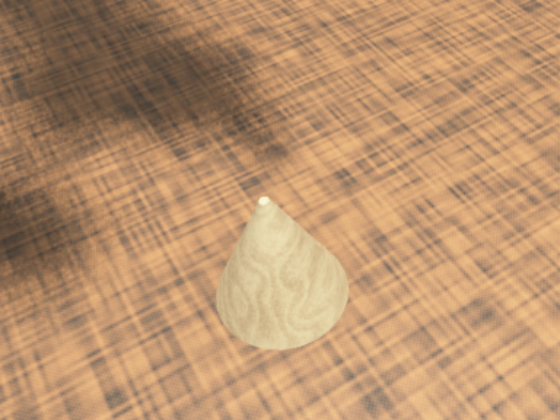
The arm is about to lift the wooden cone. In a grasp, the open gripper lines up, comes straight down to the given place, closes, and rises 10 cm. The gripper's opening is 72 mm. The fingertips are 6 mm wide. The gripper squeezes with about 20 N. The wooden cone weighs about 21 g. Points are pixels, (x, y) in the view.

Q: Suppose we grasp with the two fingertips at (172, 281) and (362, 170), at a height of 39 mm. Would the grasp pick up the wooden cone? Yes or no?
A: Yes
